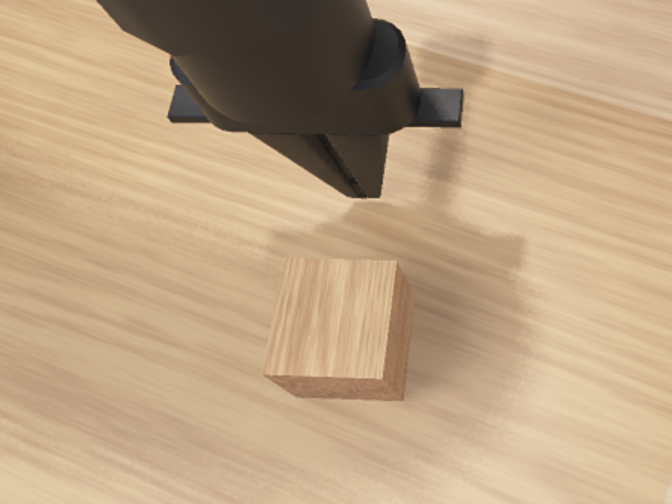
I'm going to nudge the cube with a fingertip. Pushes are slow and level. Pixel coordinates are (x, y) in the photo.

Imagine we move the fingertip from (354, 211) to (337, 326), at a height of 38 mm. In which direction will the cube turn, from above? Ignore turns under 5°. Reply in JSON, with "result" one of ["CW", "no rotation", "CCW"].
{"result": "no rotation"}
